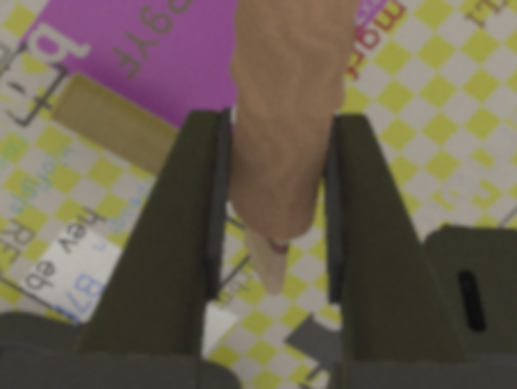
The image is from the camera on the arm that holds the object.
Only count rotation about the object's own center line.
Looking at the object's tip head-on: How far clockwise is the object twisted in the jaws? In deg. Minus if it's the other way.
21

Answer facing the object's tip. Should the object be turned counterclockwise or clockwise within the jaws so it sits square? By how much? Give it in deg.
Counterclockwise, 21°

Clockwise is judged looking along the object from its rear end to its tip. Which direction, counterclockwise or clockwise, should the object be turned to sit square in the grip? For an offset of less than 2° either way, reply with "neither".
Clockwise

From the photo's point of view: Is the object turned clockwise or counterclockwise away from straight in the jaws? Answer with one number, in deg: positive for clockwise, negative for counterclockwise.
-21
